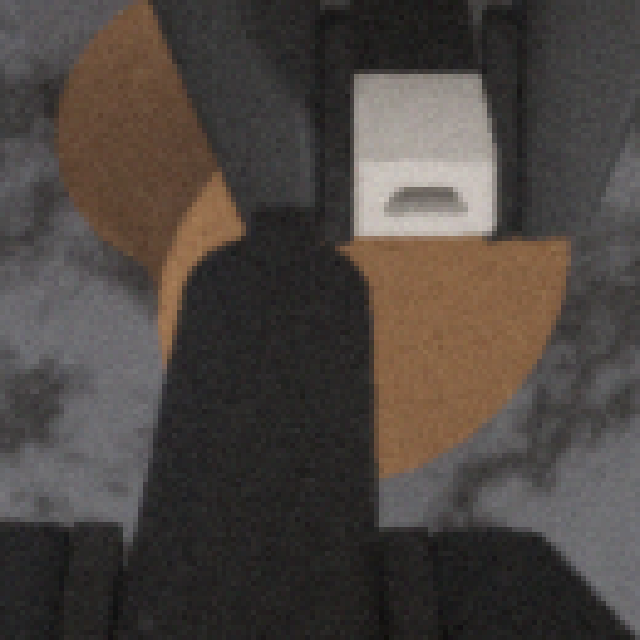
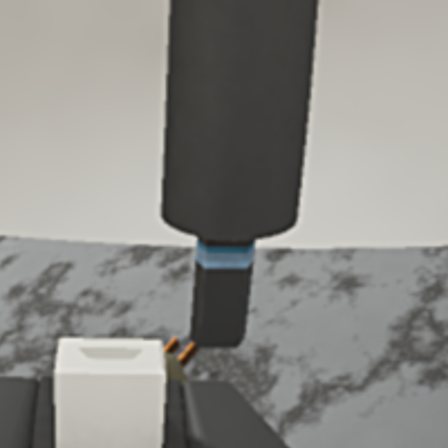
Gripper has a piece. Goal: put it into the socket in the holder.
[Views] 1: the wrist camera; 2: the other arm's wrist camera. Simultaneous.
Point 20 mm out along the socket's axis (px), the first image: (440, 359)
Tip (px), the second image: (217, 344)
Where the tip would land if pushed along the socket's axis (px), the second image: (217, 351)
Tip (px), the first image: (283, 213)
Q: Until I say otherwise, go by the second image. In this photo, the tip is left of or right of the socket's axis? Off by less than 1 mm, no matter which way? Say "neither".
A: Right
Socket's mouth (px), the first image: (425, 201)
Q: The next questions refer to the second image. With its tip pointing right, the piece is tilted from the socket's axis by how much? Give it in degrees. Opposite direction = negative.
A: -1
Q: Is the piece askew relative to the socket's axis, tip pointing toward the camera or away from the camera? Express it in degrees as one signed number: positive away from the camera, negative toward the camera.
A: +6
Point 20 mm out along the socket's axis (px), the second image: (114, 150)
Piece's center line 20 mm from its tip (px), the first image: (273, 343)
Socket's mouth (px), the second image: (110, 353)
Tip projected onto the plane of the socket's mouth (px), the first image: (284, 208)
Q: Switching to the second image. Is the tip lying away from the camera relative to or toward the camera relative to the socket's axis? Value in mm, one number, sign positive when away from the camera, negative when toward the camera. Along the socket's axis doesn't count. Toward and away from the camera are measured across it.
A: +1.1
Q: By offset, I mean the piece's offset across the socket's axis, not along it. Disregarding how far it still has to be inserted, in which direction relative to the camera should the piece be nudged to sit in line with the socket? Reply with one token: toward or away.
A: toward
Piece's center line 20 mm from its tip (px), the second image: (234, 150)
